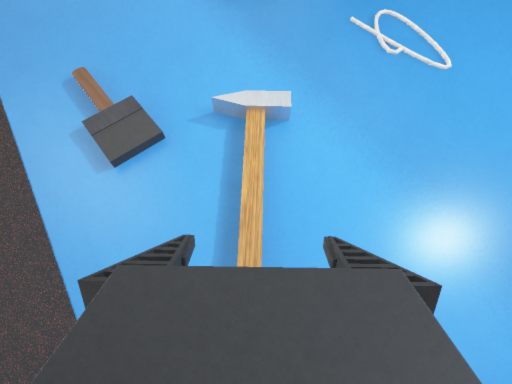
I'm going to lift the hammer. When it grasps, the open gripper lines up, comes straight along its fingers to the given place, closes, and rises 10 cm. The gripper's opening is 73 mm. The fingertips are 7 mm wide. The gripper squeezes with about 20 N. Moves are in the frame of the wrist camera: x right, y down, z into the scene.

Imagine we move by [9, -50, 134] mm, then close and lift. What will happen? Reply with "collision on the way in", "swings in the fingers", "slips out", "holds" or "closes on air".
swings in the fingers

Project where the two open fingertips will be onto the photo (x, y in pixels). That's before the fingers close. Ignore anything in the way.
[230, 170] and [301, 171]

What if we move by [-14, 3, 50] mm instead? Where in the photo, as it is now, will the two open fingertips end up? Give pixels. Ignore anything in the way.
[189, 232] and [288, 233]

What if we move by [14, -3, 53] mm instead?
[228, 224] and [326, 226]

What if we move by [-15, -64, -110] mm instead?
[4, 11] and [372, 12]

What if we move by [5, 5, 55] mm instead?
[217, 235] and [313, 236]
